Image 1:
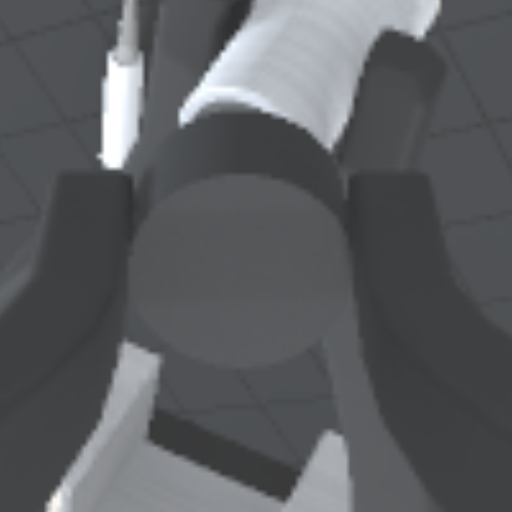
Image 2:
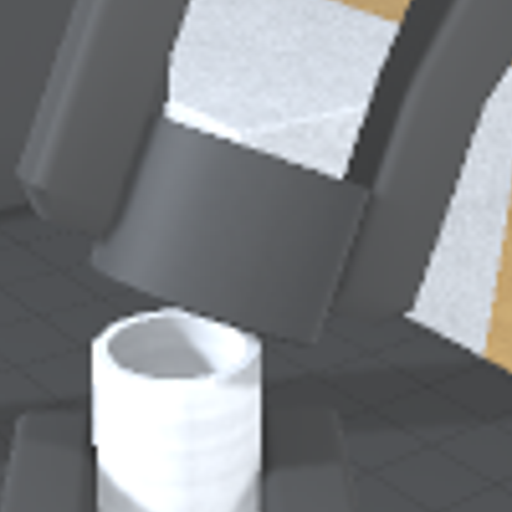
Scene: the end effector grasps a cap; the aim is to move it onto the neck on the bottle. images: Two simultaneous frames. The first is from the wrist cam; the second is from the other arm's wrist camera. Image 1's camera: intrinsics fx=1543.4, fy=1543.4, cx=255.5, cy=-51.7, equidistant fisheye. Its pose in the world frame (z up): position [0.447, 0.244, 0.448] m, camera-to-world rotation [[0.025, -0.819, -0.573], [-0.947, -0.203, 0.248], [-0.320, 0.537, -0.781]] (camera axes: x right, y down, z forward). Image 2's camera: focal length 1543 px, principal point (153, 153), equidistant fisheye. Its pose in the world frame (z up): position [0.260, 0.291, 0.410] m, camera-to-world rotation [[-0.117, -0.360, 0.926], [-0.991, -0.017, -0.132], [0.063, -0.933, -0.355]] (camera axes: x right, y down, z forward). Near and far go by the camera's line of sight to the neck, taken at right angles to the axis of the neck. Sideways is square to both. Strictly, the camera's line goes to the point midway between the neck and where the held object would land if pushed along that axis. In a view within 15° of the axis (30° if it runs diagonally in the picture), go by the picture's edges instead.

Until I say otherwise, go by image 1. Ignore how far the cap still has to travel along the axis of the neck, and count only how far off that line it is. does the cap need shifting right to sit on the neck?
no
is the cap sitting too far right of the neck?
yes
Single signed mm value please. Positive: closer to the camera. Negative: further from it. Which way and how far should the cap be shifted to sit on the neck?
1.1
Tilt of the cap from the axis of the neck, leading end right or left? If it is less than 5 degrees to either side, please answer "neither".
left
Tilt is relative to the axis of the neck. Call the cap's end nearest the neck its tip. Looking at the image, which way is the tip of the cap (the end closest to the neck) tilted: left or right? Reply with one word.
left
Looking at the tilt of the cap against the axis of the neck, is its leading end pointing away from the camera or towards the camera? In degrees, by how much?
24 degrees away
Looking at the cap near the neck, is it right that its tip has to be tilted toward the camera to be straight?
Yes
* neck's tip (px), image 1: (243, 149)
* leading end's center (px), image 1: (240, 202)
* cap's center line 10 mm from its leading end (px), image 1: (240, 263)
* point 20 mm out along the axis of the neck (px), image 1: (137, 307)
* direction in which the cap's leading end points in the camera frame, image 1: [-0.01, -0.32, 0.95]
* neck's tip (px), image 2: (176, 346)
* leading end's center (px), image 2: (202, 304)
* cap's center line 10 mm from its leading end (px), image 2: (248, 172)
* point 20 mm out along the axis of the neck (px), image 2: (172, 86)
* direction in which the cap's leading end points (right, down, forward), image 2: [-0.33, 0.94, 0.02]
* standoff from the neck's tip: 4.2 mm
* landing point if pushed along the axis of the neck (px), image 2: (202, 356)
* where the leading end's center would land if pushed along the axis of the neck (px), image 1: (260, 171)
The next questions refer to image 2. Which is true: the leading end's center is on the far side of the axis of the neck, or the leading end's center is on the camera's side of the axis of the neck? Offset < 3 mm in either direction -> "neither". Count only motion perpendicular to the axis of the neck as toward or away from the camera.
neither
